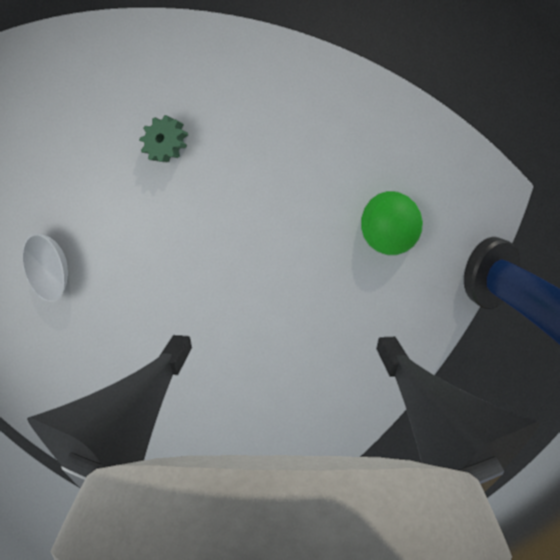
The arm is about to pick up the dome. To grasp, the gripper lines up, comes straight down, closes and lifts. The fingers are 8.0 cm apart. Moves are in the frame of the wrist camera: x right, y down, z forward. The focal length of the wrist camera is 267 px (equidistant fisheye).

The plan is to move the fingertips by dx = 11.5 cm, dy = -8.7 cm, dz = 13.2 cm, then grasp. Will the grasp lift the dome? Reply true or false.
true

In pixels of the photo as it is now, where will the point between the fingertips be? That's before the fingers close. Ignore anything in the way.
(398, 219)

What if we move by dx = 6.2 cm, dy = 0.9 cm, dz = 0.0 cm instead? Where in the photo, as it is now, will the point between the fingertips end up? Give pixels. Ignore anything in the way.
(418, 357)

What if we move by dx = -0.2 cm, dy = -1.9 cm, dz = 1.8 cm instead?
(278, 297)

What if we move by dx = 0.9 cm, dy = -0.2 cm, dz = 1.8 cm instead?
(301, 332)
